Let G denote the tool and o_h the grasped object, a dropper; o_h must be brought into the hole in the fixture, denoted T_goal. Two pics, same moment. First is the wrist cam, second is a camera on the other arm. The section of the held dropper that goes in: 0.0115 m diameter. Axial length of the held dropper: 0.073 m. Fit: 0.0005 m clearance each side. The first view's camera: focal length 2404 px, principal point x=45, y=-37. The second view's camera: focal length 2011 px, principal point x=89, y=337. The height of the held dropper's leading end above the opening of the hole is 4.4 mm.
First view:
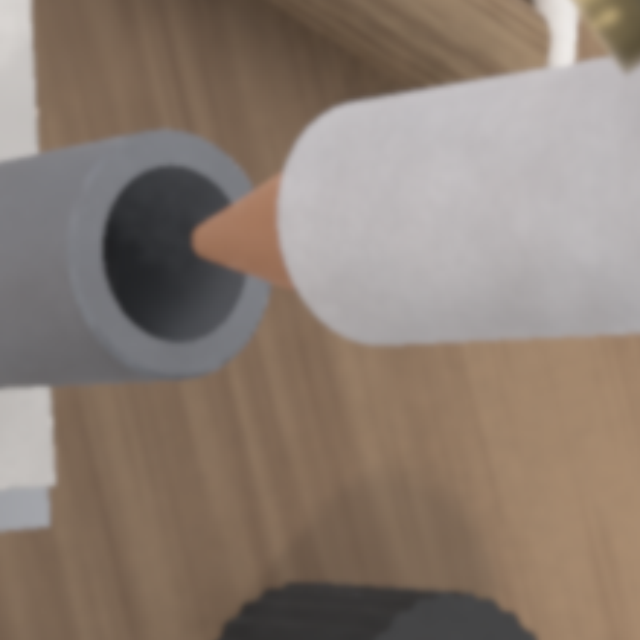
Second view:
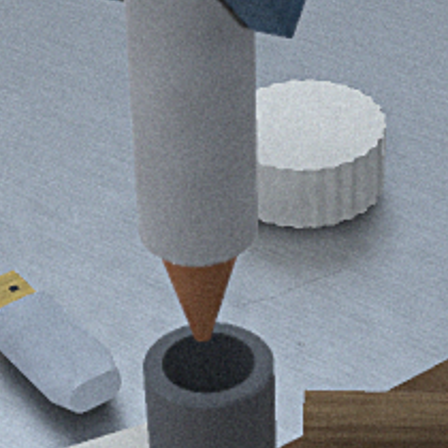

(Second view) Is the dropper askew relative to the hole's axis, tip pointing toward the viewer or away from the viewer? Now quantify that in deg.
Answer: 0°

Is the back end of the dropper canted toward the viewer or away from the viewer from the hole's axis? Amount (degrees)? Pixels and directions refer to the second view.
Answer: 0°
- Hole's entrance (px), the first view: x=176, y=253
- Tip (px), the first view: x=206, y=241
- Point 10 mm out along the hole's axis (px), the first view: x=260, y=242
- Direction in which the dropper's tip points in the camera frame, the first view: [-0.53, 0.16, 0.83]
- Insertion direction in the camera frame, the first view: [-0.52, 0.17, 0.83]
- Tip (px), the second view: x=202, y=335
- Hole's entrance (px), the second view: x=208, y=362
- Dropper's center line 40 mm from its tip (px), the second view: x=192, y=82
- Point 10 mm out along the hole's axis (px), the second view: x=205, y=304
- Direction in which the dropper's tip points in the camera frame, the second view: [0.07, 0.76, 0.65]
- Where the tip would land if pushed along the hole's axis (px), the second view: x=203, y=360
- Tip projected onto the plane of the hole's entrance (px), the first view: x=170, y=245
